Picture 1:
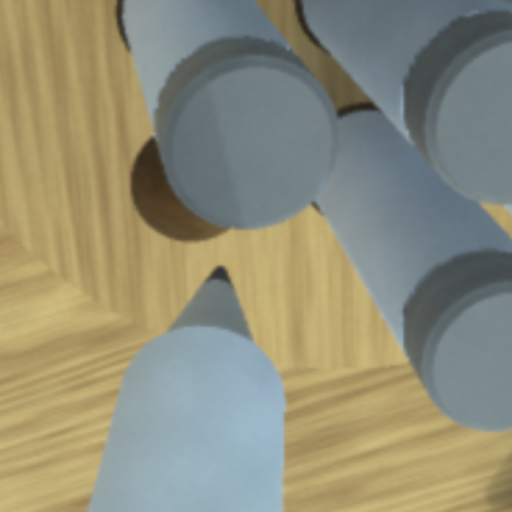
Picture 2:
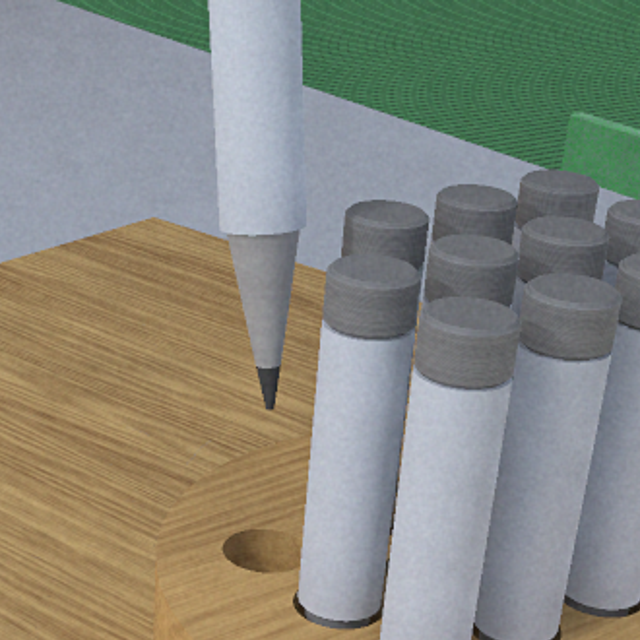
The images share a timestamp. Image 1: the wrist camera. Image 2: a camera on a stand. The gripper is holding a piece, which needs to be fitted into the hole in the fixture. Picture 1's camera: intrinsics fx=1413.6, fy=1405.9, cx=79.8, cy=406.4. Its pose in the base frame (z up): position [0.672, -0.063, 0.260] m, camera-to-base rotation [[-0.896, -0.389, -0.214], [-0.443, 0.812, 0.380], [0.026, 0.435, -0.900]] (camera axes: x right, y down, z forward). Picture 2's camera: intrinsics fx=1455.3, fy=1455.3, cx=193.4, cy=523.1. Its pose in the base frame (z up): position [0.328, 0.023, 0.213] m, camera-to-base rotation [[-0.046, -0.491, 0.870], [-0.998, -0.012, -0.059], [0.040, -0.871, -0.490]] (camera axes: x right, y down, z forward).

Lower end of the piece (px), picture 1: (220, 271)
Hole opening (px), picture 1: (193, 181)
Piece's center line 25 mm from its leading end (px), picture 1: (209, 345)
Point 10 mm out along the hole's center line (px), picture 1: (200, 200)
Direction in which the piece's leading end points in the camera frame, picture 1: [0.14, -0.45, 0.88]
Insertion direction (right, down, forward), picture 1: [-0.03, -0.43, 0.90]
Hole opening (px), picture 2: (265, 550)
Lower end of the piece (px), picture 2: (270, 408)
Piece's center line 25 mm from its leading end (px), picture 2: (265, 297)
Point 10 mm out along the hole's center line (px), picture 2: (268, 513)
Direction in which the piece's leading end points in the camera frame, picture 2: [0.06, 0.93, 0.37]
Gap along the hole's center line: 37 mm
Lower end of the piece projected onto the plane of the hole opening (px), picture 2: (259, 552)
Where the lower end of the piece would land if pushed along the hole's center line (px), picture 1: (193, 192)
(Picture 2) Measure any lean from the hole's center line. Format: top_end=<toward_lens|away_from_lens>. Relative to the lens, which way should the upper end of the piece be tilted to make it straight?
top_end=toward_lens
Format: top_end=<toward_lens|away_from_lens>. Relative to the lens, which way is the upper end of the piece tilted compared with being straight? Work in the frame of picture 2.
top_end=away_from_lens
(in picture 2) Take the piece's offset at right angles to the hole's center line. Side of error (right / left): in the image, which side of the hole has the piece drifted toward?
Left
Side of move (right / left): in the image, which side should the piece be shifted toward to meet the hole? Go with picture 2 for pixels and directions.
Right
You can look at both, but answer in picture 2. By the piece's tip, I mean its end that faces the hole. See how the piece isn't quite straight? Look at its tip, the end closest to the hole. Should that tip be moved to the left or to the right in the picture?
Left
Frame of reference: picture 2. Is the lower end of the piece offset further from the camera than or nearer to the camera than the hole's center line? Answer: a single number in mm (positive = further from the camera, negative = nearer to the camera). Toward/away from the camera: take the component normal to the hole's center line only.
-1
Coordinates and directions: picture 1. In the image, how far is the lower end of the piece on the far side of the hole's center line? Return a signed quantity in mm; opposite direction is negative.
2
